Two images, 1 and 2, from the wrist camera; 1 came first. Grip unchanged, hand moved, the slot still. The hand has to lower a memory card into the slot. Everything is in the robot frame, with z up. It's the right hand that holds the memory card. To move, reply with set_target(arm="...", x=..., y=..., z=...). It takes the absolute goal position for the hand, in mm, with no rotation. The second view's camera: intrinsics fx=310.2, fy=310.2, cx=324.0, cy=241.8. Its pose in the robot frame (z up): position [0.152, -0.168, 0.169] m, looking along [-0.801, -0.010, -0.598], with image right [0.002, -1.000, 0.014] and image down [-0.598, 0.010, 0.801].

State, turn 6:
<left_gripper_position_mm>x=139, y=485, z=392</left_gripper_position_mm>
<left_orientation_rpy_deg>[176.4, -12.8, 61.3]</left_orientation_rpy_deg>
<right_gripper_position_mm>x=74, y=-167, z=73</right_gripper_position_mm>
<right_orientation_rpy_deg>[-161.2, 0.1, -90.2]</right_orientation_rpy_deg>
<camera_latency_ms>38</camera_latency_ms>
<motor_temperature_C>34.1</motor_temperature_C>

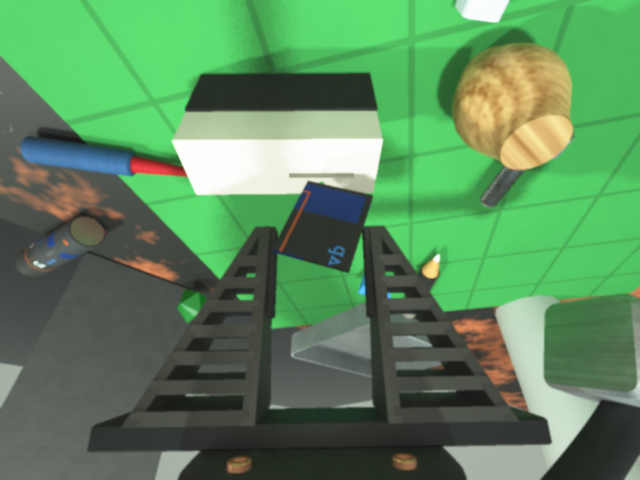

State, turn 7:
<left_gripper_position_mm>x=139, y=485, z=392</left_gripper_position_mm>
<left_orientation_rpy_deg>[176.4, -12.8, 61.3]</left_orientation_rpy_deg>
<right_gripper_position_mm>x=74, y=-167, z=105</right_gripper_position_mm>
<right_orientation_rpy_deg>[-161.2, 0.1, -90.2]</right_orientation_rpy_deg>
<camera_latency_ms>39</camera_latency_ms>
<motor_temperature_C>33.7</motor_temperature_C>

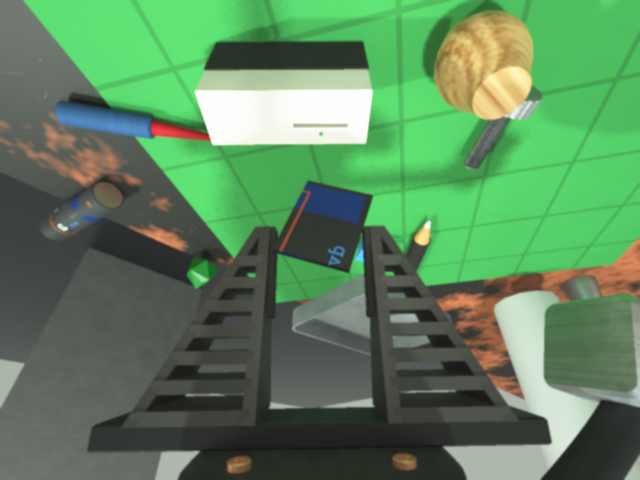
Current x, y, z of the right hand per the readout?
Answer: x=74, y=-167, z=105

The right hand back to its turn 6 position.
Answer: set_target(arm="right", x=74, y=-167, z=73)

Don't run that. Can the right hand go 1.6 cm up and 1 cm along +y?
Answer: set_target(arm="right", x=74, y=-157, z=121)
